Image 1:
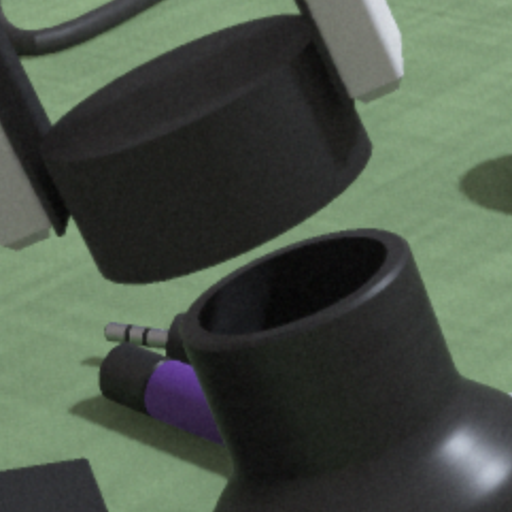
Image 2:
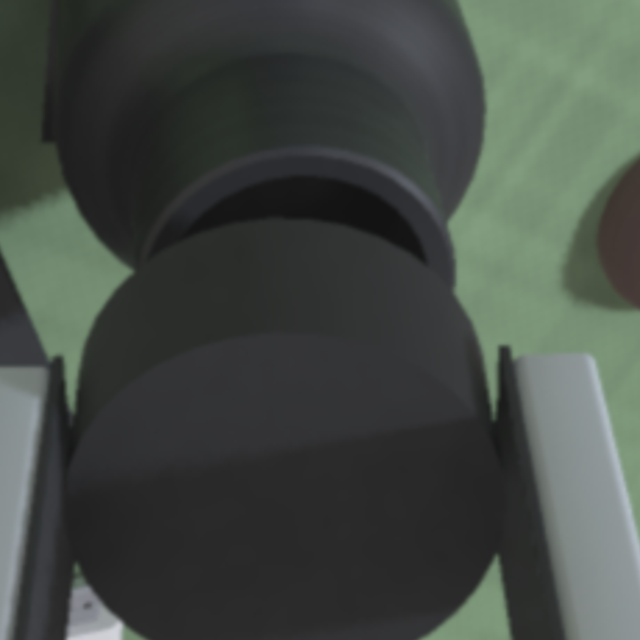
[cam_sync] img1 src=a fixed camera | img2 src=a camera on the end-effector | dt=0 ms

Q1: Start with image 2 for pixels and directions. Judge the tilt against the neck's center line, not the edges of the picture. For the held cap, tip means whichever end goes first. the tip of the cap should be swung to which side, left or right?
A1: left

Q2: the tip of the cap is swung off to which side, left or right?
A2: right

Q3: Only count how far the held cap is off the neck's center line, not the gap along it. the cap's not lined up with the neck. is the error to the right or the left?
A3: to the left

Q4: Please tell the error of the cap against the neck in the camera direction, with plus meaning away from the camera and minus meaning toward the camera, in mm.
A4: +1.8 mm

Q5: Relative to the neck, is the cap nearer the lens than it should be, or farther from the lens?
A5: Farther
